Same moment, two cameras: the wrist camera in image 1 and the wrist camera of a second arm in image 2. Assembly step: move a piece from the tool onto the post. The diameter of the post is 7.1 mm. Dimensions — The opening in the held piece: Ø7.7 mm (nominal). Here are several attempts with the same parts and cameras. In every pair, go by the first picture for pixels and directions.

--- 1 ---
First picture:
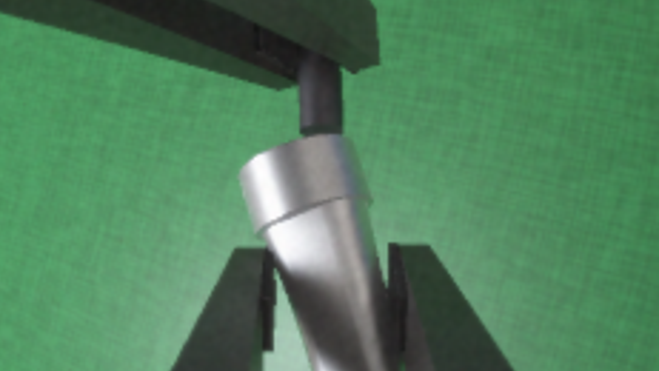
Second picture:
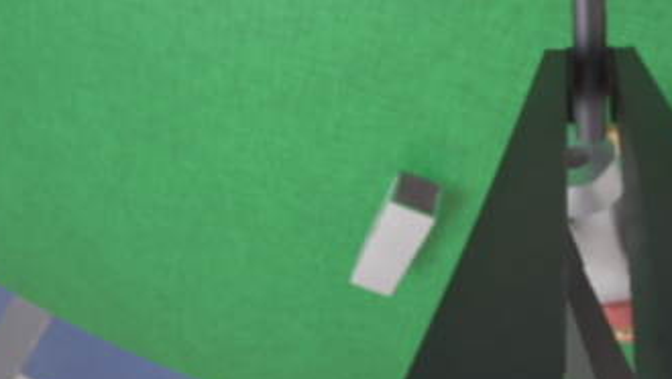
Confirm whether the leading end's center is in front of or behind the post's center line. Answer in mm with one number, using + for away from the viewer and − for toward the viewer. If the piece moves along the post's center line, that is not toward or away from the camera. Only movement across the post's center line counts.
0

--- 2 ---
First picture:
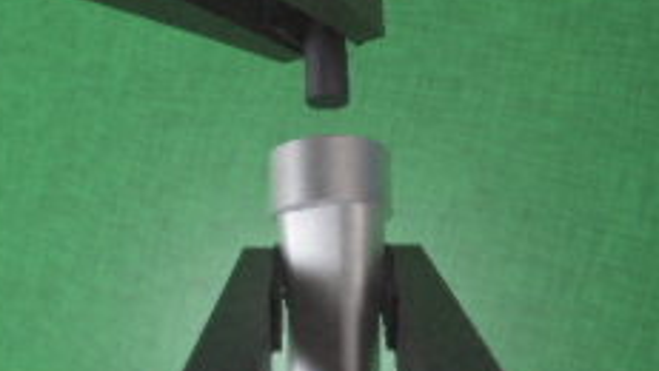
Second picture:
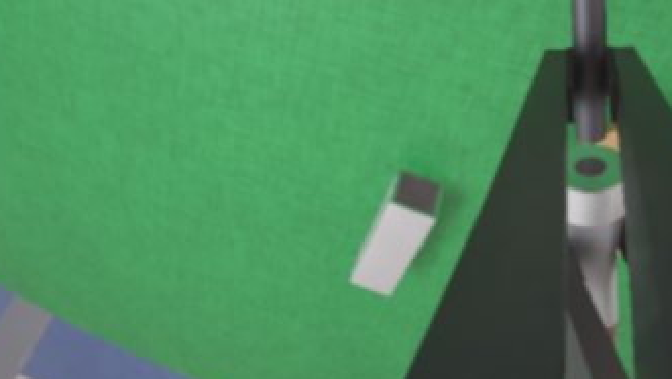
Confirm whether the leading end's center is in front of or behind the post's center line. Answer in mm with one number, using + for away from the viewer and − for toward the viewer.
0
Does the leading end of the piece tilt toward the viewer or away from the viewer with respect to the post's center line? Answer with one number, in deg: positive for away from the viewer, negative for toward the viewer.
0

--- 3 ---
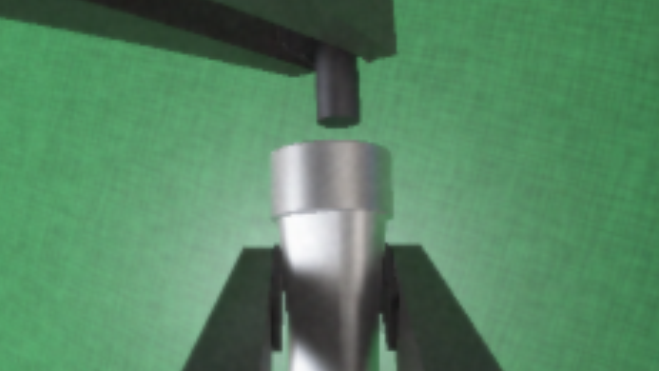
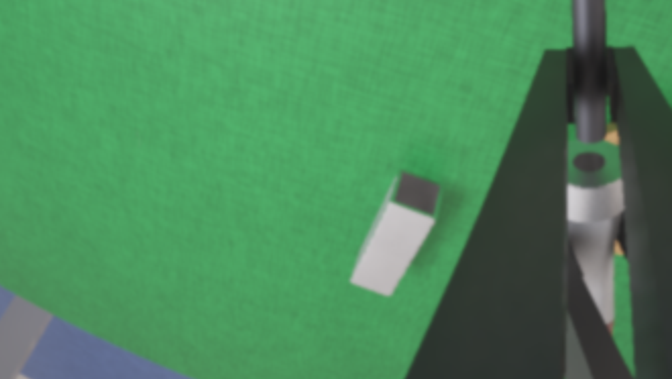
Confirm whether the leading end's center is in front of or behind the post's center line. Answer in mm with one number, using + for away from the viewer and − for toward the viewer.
-2
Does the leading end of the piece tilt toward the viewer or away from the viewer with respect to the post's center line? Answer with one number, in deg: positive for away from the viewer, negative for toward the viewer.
-1
